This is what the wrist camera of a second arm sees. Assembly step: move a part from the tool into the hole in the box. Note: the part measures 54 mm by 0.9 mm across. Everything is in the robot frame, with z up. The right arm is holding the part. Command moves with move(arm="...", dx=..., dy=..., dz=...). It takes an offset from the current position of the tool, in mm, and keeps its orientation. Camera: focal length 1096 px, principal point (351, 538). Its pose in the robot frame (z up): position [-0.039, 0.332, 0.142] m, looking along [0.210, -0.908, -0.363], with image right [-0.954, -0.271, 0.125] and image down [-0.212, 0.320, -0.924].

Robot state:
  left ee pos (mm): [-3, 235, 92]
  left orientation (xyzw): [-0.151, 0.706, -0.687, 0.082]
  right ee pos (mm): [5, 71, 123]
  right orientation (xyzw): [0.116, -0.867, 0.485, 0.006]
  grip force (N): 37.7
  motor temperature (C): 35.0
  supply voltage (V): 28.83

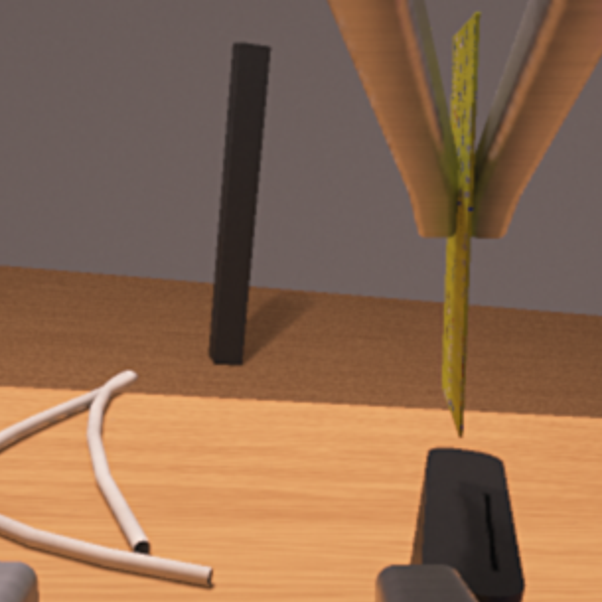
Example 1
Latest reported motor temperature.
35.0 C

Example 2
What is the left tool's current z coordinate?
92

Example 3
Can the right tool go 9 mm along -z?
move(arm="right", dx=0, dy=0, dz=-9)
